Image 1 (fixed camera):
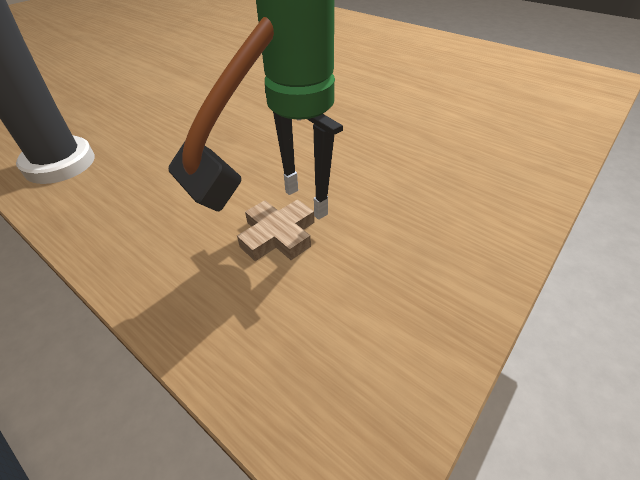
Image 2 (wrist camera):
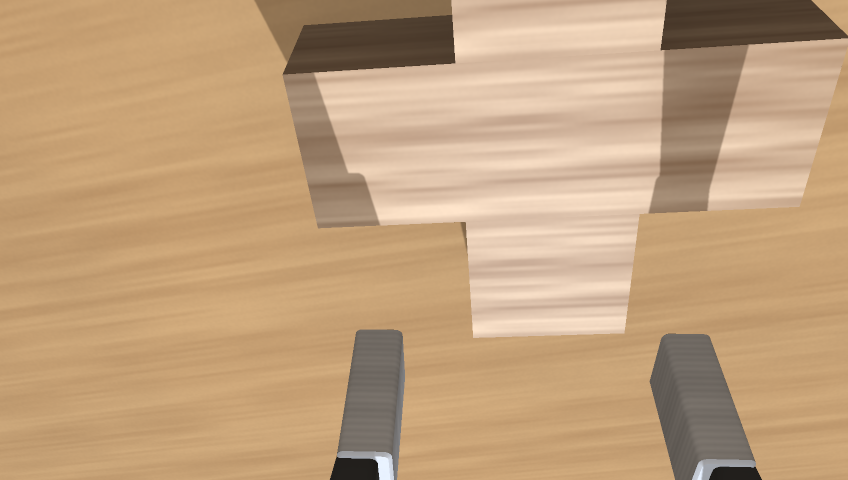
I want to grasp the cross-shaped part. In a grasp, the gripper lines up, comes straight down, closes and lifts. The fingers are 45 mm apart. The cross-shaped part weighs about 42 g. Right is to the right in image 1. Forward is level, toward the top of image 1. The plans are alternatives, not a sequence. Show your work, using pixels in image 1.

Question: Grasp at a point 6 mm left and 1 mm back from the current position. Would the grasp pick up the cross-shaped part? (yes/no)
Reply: Open fingertips: (289, 193) and (313, 213)
Their height above the table: 26 mm
Way in: clear.
Between the pads: nothing. They close 8 mm short of it.
Answer: no

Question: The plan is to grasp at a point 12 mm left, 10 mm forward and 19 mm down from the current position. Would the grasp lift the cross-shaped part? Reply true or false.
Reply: Open fingertips: (285, 199) and (308, 219)
Their height above the table: 7 mm
Way in: a finger hits the cross-shaped part at (304, 214).
Answer: false

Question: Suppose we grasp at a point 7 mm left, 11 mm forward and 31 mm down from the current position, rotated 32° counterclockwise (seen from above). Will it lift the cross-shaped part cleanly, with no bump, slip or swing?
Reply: Open fingertips: (283, 212) and (319, 220)
Their height above the table: -6 mm
Way in: a finger hits the table at (281, 212).
Answer: No.
